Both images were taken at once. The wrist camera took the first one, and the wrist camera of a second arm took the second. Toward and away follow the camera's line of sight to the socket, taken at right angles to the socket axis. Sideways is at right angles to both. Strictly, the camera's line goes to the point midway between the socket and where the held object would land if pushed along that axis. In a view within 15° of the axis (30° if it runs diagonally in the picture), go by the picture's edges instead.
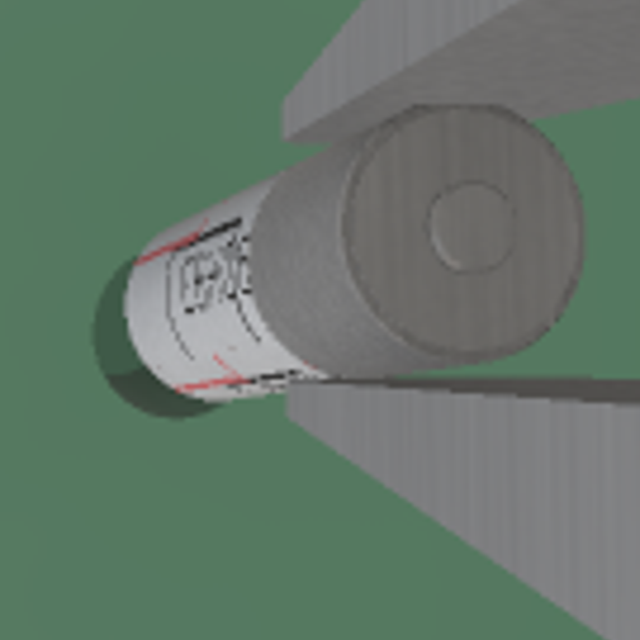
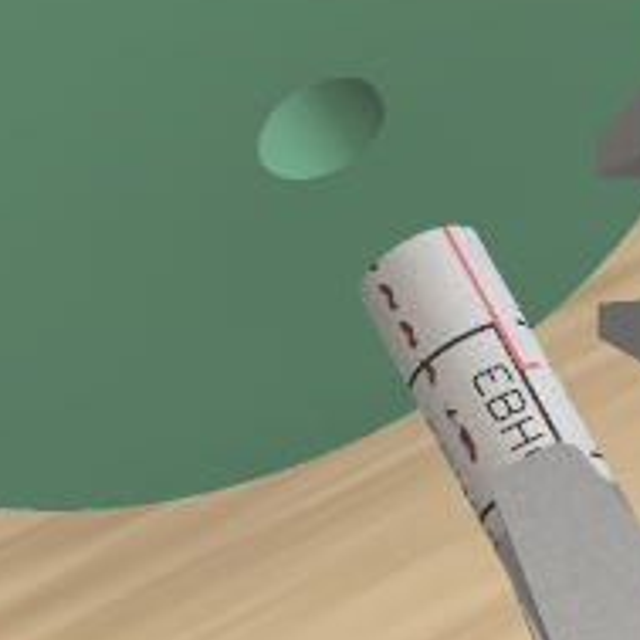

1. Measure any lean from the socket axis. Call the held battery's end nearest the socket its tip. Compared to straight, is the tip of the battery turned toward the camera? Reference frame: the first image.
No

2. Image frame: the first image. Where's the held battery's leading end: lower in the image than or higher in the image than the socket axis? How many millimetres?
3 mm higher

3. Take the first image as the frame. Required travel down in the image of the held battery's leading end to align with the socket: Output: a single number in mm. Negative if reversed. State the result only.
3

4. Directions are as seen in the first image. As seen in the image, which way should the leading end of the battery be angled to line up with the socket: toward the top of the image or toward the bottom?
top

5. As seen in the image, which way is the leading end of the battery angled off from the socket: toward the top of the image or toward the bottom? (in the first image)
bottom

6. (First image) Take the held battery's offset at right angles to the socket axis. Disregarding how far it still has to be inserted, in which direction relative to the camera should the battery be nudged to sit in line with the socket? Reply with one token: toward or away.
away

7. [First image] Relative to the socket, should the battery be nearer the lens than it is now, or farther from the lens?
Farther
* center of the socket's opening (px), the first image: [179, 331]
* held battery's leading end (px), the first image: [215, 307]
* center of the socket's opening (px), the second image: [322, 129]
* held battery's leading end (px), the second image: [417, 263]
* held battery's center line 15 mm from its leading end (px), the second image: [479, 376]
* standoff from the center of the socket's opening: 19 mm
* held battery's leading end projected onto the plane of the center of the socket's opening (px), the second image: [346, 143]
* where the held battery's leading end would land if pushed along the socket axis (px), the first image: [155, 285]

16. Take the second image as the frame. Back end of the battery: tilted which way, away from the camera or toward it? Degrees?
Away from the camera, 10°

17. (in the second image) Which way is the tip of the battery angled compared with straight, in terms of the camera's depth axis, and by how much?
Toward the camera, 10°
